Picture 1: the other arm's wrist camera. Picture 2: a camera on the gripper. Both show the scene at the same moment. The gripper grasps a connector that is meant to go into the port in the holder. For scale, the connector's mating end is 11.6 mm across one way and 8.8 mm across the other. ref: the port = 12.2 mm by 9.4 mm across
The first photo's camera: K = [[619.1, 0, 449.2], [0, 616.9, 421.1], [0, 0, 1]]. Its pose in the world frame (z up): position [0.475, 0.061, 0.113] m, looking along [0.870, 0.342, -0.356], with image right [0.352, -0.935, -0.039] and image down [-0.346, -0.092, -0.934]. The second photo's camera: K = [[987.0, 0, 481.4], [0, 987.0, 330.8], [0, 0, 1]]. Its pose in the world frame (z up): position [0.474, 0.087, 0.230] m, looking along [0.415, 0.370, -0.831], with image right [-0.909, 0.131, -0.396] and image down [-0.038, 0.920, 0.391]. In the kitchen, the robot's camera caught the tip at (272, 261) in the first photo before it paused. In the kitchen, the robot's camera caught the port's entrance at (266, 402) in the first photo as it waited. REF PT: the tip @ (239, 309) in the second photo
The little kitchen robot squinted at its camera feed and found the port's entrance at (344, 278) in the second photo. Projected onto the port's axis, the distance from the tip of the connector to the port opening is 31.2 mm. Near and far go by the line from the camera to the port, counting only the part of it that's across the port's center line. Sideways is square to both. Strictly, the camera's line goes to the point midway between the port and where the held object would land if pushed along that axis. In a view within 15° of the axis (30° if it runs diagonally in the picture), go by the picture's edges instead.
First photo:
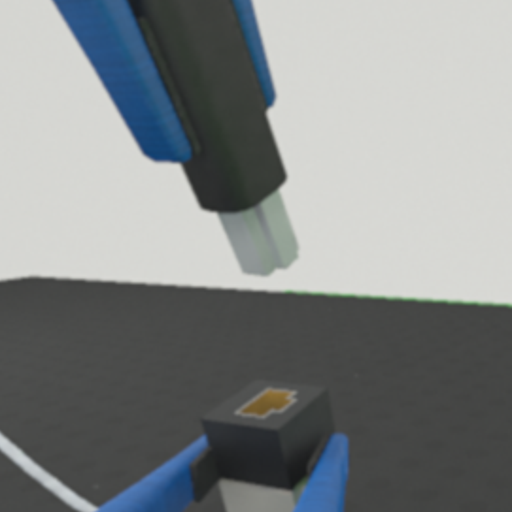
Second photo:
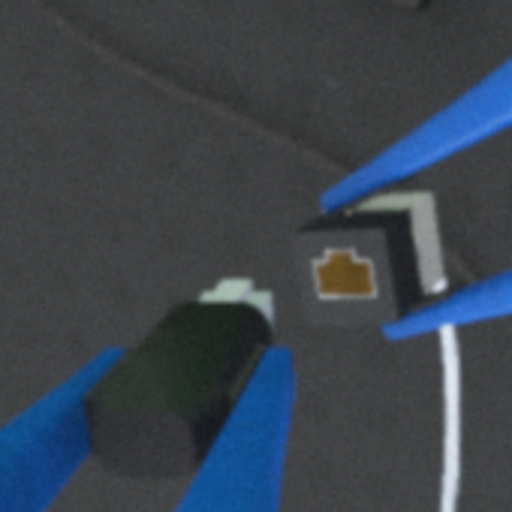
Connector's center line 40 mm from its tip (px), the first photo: (189, 49)
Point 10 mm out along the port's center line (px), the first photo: (257, 362)
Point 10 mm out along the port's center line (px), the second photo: (324, 294)
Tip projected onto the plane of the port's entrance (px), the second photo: (314, 257)
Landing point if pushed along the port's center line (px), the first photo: (298, 393)
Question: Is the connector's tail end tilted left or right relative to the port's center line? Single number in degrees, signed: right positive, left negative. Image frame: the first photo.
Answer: -10
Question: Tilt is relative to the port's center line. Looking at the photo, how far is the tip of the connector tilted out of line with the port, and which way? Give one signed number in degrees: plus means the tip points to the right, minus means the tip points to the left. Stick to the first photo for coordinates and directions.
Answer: 10°
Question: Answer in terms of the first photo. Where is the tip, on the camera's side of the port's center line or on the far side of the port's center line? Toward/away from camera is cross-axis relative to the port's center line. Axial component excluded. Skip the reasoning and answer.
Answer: Far side
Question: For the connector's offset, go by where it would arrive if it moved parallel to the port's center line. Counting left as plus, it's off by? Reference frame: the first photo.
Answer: -7.5 mm
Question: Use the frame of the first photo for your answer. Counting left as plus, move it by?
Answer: 7.5 mm
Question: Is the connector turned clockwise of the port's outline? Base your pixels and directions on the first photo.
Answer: Yes.
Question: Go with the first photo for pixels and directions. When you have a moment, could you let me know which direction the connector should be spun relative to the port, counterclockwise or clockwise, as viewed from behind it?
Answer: Counterclockwise
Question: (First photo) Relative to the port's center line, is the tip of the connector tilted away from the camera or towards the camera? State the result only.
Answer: Away
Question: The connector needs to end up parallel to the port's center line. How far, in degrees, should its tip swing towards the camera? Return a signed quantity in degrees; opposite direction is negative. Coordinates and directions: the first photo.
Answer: 13
